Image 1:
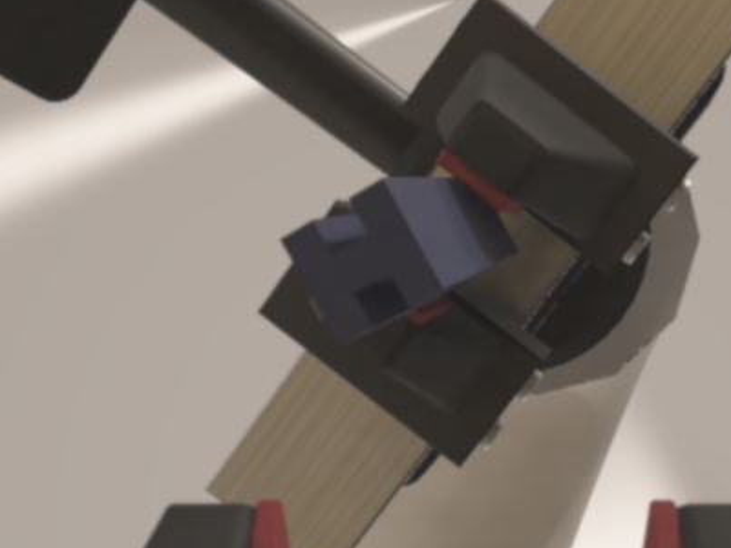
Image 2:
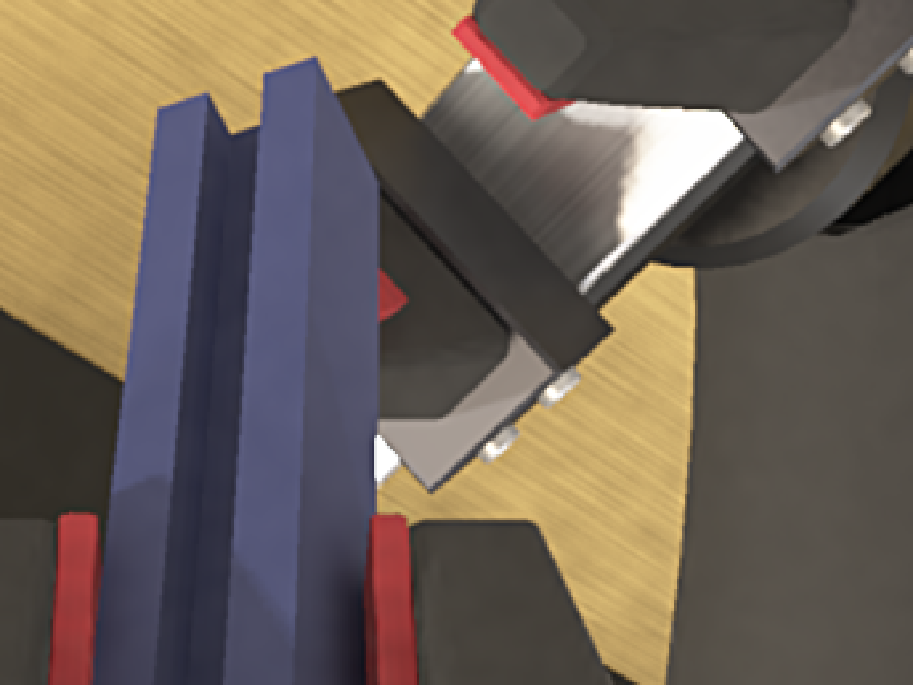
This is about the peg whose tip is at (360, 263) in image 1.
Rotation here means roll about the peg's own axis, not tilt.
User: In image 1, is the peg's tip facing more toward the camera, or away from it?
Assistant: toward

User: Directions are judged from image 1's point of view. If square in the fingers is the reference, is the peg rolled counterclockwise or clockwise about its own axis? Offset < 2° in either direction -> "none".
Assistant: clockwise

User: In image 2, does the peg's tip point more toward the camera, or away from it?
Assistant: away

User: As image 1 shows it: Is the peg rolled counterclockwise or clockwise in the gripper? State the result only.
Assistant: clockwise

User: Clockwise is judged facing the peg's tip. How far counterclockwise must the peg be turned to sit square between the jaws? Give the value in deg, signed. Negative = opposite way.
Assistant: 24
